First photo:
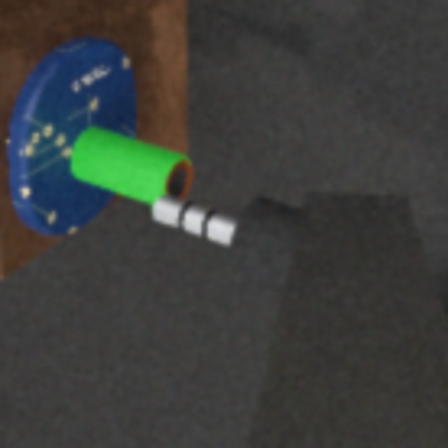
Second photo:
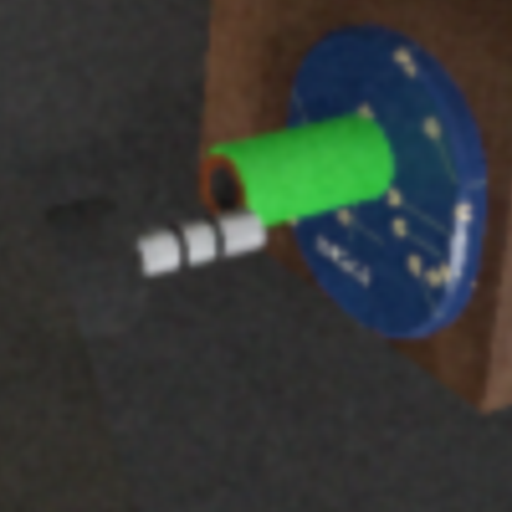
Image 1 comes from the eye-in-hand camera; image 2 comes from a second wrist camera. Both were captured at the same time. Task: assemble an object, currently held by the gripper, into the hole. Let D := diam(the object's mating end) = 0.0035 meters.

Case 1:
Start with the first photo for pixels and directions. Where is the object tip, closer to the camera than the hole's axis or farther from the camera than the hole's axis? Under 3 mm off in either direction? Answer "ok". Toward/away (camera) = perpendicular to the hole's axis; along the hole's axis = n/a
Closer
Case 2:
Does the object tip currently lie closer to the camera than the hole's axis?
Yes
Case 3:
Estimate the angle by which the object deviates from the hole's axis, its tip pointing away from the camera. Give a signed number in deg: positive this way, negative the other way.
-1
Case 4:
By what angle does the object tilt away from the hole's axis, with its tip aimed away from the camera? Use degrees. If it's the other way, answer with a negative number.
-1
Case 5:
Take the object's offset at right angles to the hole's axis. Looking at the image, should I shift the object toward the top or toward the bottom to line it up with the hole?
Shift it toward the top of the image.
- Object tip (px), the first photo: [158, 205]
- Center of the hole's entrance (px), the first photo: [178, 182]
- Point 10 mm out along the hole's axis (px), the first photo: [241, 204]
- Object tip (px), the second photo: [255, 226]
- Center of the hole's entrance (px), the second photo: [224, 189]
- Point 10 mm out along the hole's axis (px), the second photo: [124, 214]
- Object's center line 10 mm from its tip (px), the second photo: [152, 252]
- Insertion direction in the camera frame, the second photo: [0.87, -0.12, 0.47]
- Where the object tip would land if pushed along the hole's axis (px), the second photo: [269, 223]
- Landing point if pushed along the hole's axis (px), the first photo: [149, 202]
